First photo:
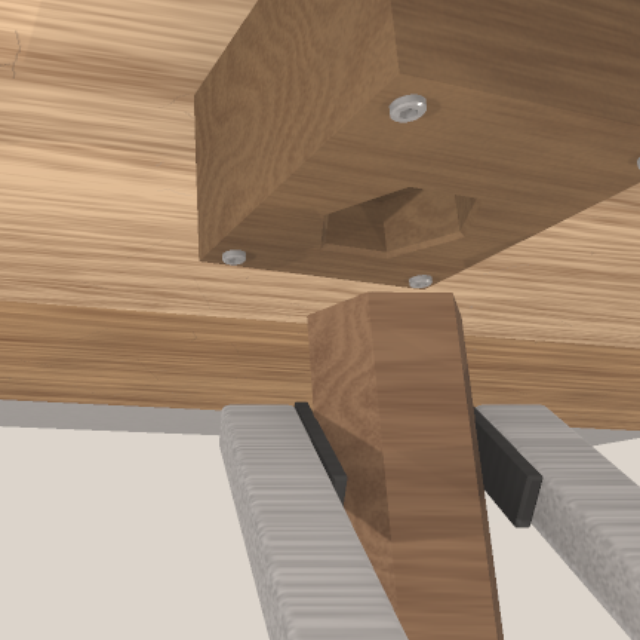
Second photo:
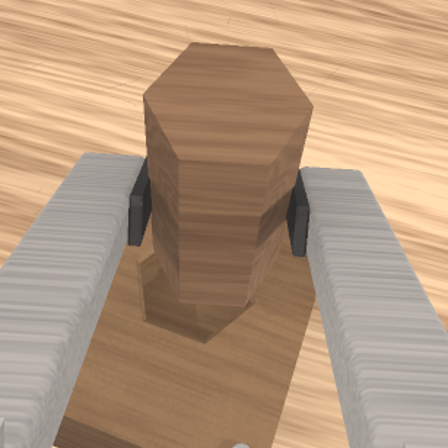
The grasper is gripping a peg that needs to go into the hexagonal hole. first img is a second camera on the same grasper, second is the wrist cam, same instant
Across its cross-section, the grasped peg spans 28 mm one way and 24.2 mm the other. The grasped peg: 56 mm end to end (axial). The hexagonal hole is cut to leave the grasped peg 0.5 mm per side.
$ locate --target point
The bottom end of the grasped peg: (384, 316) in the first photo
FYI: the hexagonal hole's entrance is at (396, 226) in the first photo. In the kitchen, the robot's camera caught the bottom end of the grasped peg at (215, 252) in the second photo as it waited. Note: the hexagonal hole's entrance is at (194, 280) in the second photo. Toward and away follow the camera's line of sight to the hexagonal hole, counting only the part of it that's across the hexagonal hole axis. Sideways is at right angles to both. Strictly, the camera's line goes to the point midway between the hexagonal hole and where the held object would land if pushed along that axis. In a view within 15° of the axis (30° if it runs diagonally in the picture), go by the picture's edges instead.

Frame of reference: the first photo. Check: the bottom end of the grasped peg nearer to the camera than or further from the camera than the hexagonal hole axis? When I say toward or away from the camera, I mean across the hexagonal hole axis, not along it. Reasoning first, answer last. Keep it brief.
The first photo: tip at (384, 316), hexagonal hole at (396, 226)
The second photo: tip at (215, 252), hexagonal hole at (194, 280)
Let g be the gap along the axis, d the offset away from the first photo's camera, and s the offset to the right in the first photo
s ≈ -3.8 mm
In the first photo it looks 15.5 mm out along the axis: 0.92 g + 0.4 d + 0.01 s = 15.5
In the second photo it looks 6.1 mm out along the axis: 0.41 g + 0.86 d - 0.29 s = 6.1
Solving: g = 18.1 mm, d = -2.8 mm
=> Nearer
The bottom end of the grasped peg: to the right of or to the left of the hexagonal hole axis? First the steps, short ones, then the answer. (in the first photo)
Tip at (384, 316), hexagonal hole at (396, 226)
Gap along the axis ≈ 18.2 mm
Pushed straight in, it lands at (374, 223)
Its miss has a component of 21.9 px to the left
Scale that way ≈ 5.69 px/mm
Offset = 21.9 / 5.69 = 3.8 mm
=> Left
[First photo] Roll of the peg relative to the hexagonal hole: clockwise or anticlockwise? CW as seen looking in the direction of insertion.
Anticlockwise
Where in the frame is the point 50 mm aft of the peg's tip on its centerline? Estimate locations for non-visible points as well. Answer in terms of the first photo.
(413, 609)
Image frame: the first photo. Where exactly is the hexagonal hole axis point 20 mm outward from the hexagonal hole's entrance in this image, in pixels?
(408, 327)
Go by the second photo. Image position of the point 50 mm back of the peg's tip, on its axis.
(226, 120)
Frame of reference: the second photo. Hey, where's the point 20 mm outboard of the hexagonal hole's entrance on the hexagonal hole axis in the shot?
(195, 242)
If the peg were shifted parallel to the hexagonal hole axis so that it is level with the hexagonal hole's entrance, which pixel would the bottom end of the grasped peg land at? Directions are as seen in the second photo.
(213, 286)
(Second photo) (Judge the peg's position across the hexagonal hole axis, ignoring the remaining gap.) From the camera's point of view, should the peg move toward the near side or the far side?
Toward the far side.
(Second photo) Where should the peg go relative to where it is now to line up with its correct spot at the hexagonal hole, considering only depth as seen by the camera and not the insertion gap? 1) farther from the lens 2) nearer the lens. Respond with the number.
1
